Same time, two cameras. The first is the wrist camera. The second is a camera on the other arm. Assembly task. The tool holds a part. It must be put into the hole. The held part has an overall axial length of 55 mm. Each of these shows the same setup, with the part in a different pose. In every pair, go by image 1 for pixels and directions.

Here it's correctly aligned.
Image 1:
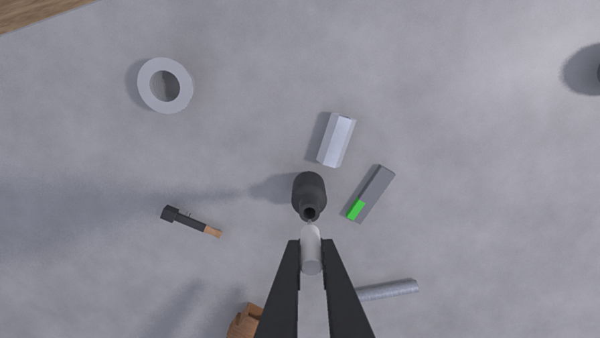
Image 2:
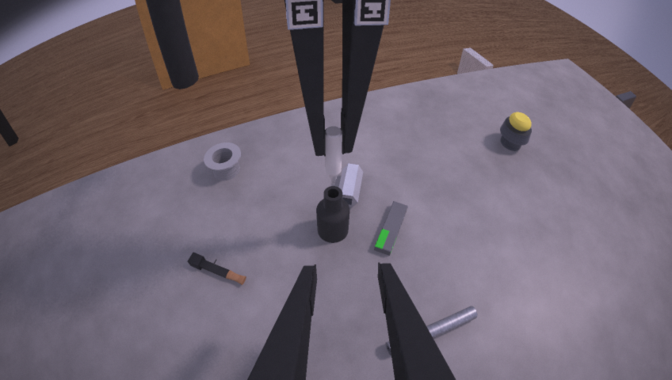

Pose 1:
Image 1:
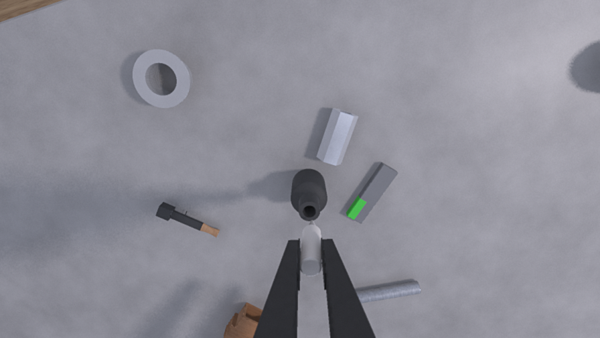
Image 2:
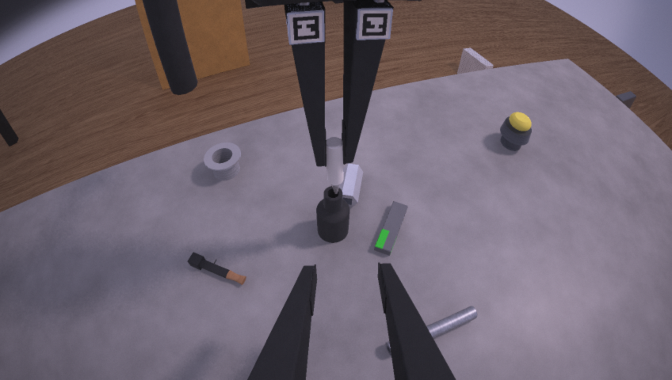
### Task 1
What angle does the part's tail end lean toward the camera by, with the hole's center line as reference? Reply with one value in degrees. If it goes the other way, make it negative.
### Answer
1

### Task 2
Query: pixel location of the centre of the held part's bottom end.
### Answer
(312, 221)

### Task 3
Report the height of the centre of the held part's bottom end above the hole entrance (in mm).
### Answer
5.6 mm

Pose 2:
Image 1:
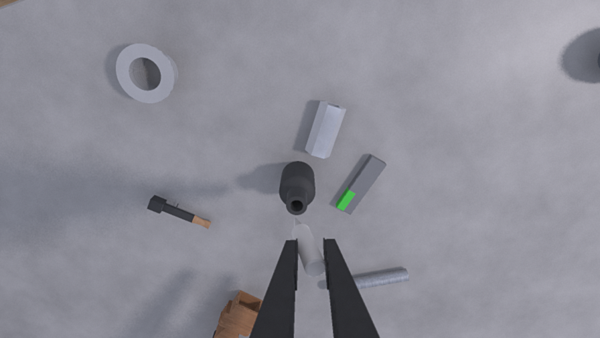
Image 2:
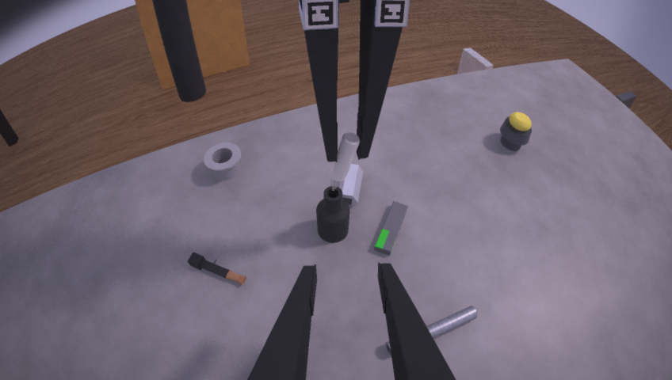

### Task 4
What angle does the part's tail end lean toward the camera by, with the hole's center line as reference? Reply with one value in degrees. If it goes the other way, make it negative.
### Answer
1

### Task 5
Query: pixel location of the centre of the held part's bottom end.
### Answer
(295, 219)

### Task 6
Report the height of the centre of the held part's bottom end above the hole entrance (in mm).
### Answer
10.1 mm

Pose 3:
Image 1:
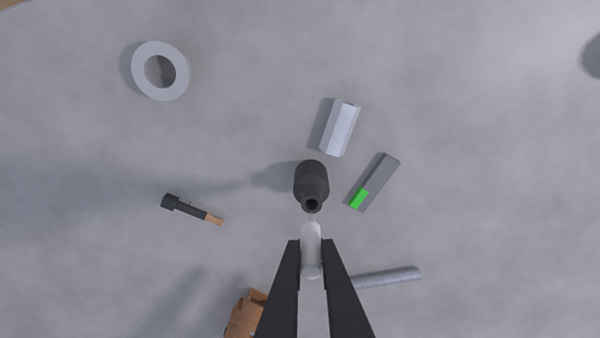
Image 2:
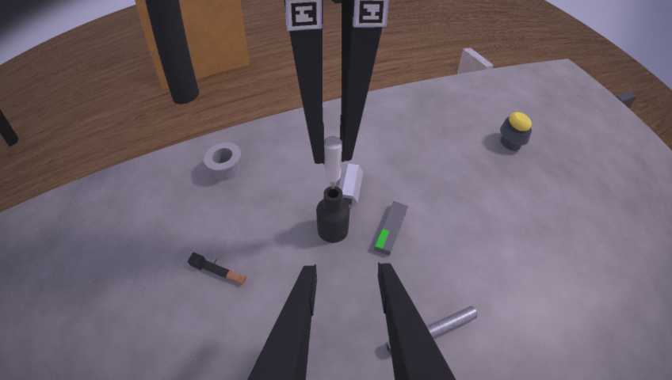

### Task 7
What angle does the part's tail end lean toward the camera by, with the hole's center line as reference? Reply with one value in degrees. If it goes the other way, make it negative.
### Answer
-6

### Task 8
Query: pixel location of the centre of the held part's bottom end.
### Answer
(311, 213)

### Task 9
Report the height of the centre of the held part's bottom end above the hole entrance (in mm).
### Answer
9.0 mm

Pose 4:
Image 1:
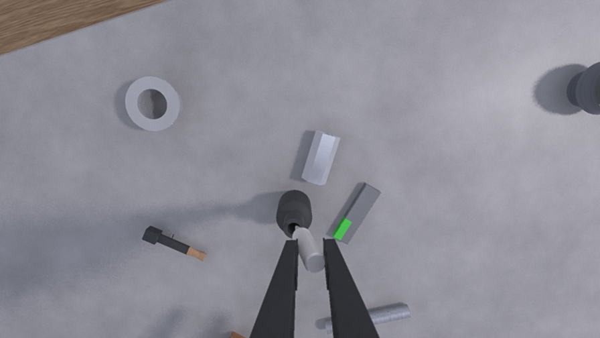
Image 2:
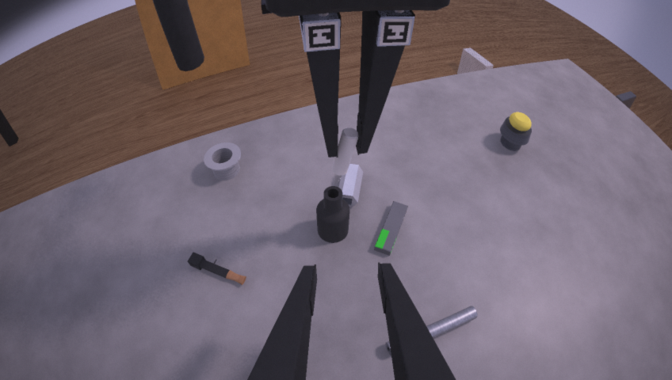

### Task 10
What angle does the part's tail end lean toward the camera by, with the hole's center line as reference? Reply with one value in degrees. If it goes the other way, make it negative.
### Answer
1

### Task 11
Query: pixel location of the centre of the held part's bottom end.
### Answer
(296, 226)

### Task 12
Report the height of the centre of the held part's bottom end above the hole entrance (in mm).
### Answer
6.6 mm

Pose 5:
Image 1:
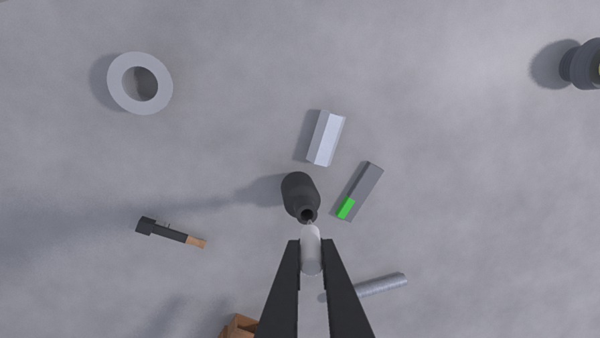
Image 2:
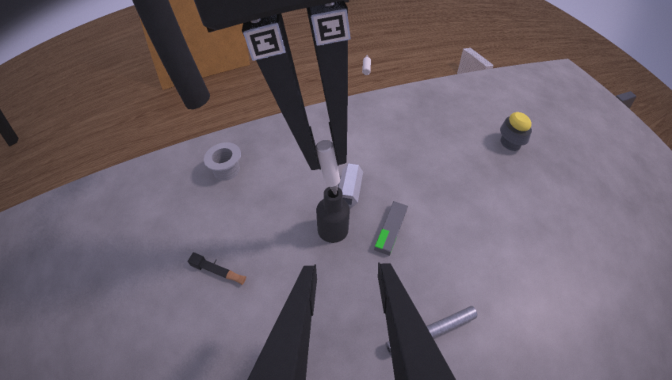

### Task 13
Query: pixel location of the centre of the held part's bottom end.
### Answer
(309, 220)

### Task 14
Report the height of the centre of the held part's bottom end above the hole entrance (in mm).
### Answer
2.8 mm
